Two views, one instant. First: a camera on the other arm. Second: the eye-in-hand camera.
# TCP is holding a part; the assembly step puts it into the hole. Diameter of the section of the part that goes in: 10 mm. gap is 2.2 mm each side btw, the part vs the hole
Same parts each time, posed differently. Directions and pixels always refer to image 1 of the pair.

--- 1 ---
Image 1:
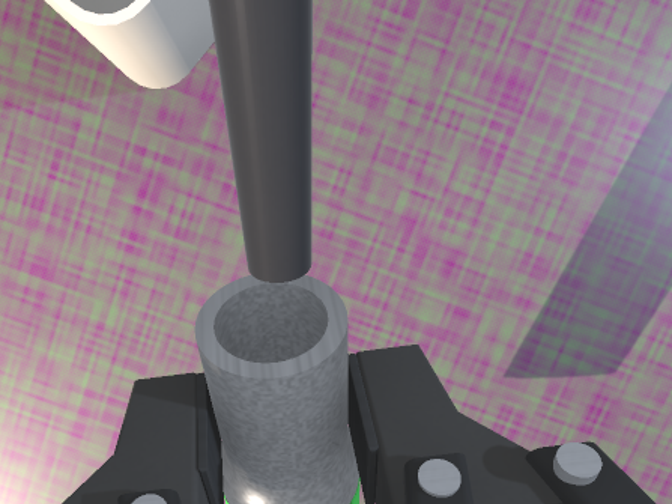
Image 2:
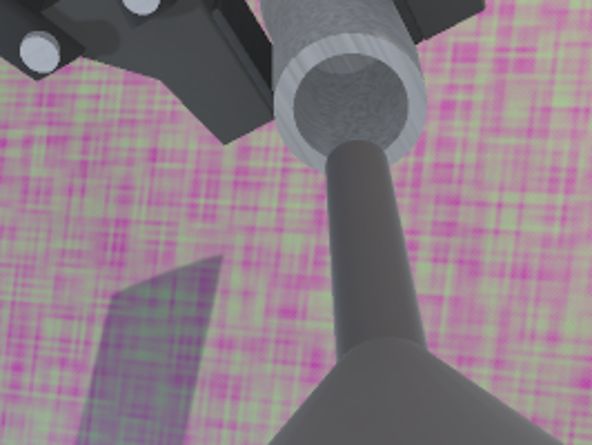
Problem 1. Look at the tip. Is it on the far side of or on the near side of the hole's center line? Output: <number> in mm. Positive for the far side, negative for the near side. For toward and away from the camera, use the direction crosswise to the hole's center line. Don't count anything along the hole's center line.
+4.7
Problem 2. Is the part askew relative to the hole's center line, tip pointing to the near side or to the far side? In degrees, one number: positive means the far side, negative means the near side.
-5.5
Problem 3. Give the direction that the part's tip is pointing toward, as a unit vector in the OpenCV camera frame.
[0.08, 0.74, 0.66]

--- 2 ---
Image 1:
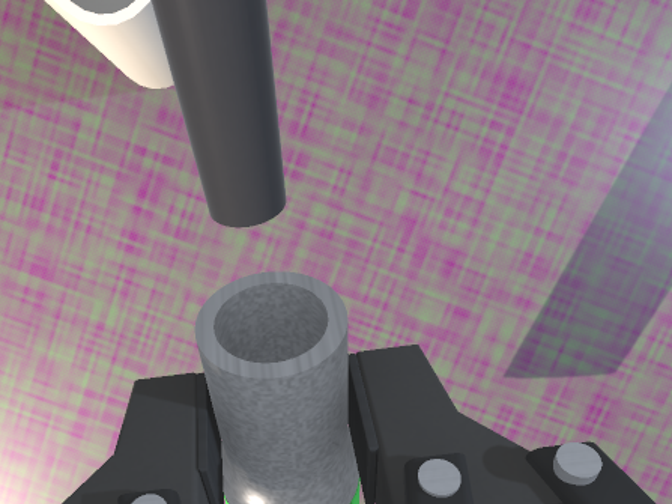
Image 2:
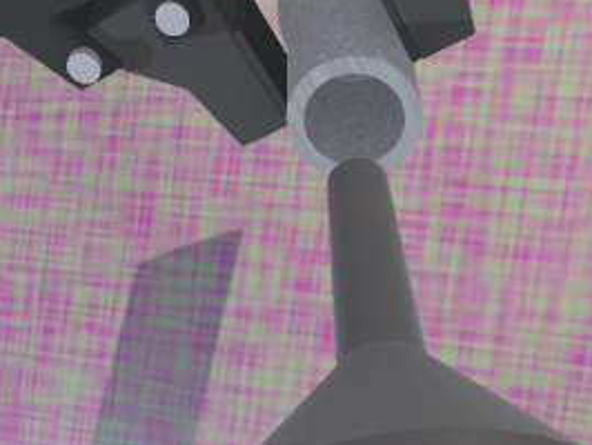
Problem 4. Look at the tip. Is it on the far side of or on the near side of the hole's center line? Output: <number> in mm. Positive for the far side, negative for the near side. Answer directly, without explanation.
-2.1
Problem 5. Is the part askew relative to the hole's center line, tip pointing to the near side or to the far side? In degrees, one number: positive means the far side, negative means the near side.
-1.1
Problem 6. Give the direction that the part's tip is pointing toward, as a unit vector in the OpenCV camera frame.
[0.14, 0.68, 0.72]

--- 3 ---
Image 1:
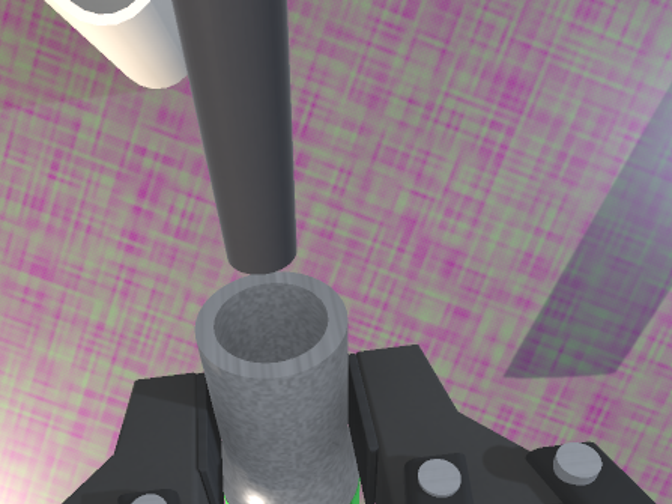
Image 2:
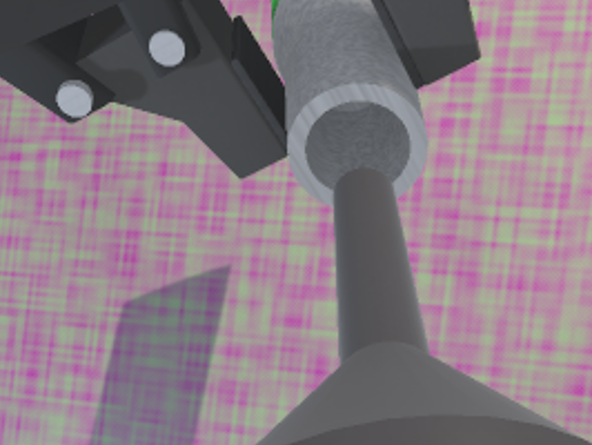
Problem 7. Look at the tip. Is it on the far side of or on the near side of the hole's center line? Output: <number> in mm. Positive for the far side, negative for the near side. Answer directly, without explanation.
0.0
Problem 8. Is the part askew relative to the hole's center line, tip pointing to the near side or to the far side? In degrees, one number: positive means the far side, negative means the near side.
0.0
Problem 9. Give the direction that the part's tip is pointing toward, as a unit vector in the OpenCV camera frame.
[0.10, 0.67, 0.73]

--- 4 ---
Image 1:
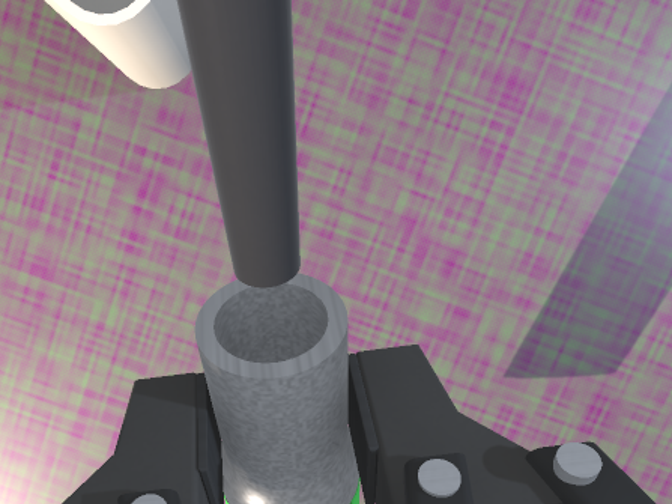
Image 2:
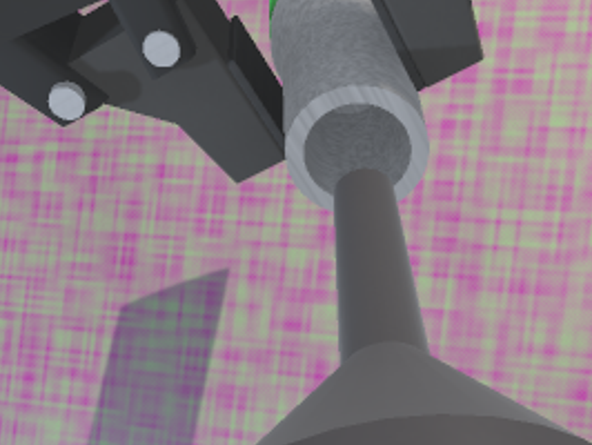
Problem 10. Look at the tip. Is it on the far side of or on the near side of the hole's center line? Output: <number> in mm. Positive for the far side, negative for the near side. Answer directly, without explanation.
+1.5
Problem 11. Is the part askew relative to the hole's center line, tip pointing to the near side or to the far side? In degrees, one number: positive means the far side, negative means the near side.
+0.1
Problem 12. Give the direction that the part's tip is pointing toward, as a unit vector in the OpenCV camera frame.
[0.10, 0.67, 0.73]

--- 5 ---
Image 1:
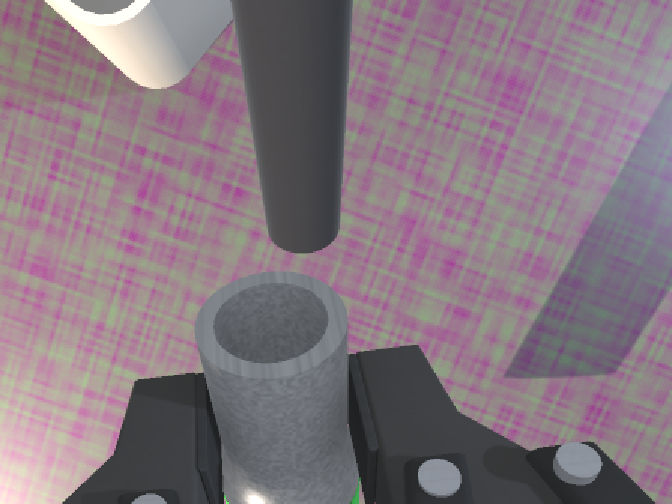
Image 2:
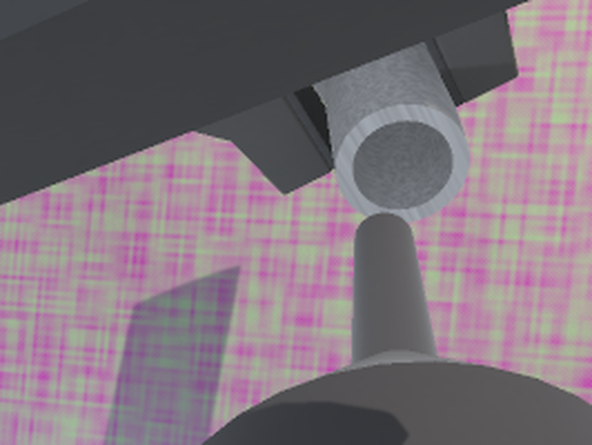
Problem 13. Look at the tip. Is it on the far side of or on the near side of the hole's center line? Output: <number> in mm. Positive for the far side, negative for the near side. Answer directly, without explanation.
+0.4
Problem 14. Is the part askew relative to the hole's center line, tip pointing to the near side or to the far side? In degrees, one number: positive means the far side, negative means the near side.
+10.4
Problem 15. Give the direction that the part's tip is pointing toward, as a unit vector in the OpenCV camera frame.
[0.09, 0.53, 0.84]
